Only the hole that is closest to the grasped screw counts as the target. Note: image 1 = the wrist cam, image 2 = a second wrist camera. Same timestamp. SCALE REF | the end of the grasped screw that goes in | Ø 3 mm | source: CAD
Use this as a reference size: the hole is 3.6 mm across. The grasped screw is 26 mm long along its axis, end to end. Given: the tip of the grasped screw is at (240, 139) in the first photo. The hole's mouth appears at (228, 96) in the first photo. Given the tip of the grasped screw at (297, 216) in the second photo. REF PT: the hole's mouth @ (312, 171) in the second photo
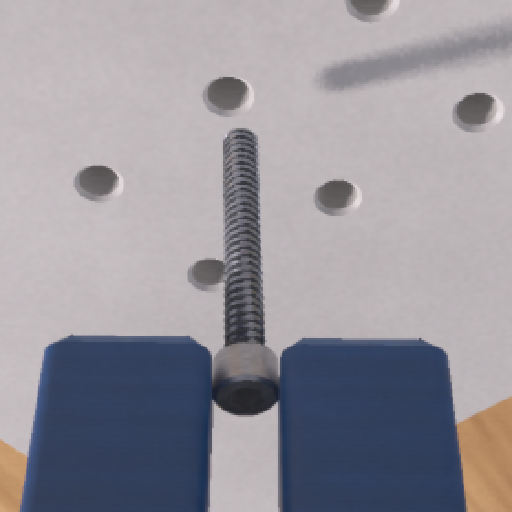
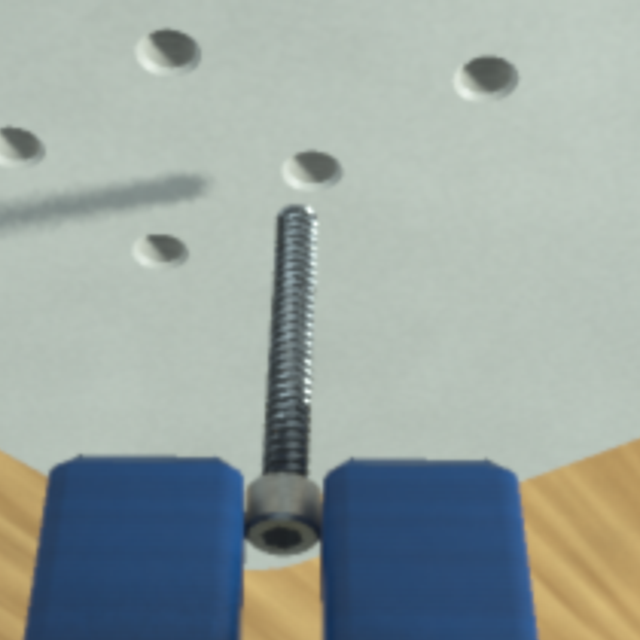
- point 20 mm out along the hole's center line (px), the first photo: (227, 262)
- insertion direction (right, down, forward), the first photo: [-0.01, -0.60, 0.80]
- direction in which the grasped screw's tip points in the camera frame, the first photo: [-0.02, -0.64, 0.77]
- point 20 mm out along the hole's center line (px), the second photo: (307, 402)
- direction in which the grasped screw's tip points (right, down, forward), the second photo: [0.04, -0.70, 0.71]
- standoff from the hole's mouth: 4.9 mm
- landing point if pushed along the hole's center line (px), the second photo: (298, 164)
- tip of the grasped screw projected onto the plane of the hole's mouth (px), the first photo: (240, 103)
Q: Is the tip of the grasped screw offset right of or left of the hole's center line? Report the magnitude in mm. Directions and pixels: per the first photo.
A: right, 1.0 mm
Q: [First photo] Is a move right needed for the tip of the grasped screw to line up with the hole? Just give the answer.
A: no
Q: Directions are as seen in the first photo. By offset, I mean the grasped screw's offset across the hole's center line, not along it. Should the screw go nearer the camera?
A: Yes
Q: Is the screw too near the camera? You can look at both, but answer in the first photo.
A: No
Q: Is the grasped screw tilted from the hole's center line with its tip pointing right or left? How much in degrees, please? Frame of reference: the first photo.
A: left, 1°
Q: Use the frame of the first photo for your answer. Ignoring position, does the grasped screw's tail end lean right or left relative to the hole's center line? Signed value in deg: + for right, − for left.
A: 1
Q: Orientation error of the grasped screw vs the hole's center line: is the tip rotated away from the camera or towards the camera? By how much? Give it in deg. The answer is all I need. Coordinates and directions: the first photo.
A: towards, 3°
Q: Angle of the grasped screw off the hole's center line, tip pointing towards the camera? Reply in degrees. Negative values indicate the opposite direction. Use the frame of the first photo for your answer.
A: 3
